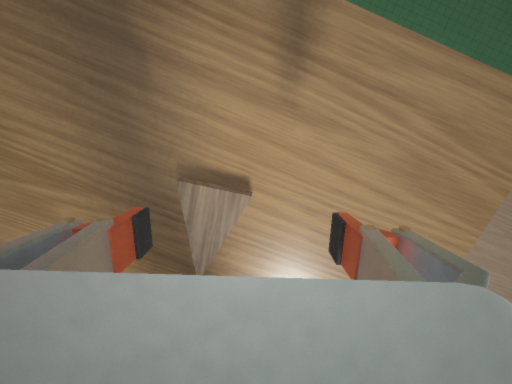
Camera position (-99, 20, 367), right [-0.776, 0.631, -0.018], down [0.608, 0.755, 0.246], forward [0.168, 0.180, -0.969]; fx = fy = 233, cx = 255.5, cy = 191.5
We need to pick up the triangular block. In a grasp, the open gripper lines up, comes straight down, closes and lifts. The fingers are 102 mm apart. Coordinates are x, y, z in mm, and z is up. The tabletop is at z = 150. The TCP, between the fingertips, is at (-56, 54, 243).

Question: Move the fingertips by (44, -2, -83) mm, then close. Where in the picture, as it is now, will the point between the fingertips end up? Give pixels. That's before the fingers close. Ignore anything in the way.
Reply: (210, 219)

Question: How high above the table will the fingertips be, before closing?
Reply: 10 mm

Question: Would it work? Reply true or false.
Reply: true
